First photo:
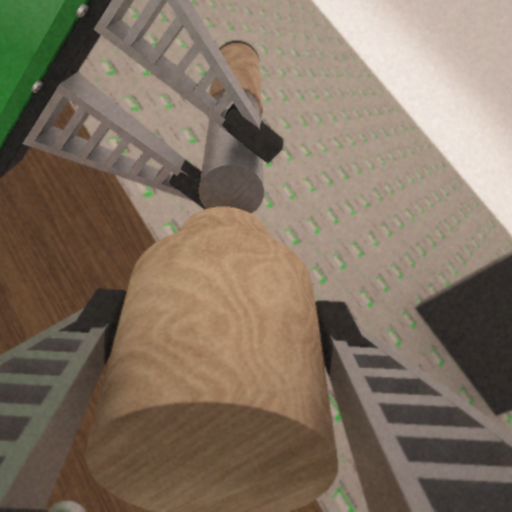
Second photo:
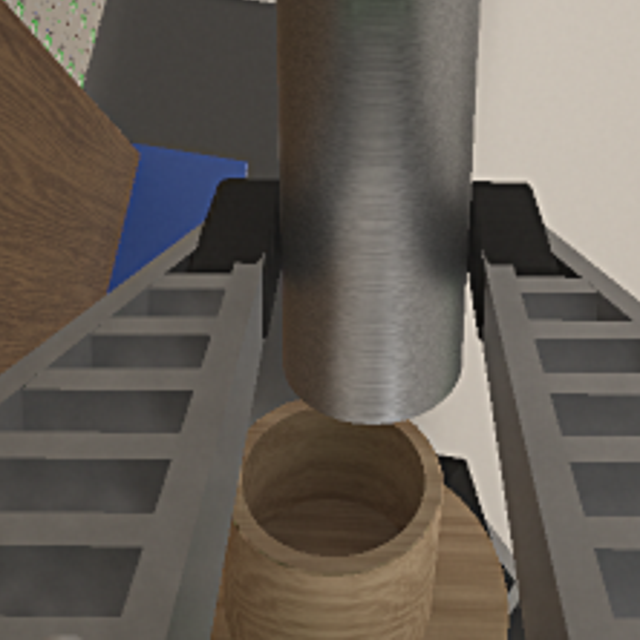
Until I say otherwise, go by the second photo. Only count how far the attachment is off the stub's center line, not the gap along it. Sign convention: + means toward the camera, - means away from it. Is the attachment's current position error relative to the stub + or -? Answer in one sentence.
The error is -.

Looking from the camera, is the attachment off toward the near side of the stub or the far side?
Far side

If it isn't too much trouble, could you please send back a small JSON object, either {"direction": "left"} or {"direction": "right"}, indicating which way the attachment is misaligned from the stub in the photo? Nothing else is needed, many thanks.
{"direction": "left"}

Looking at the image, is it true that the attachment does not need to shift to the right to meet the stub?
No

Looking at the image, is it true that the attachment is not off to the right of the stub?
Yes

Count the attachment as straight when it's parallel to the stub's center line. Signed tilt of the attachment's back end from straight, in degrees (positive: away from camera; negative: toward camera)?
+2°

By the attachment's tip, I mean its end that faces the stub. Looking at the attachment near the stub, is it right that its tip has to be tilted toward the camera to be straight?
No

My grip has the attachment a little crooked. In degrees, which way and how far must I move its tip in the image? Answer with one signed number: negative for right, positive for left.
2°

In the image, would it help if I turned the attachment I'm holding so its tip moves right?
No
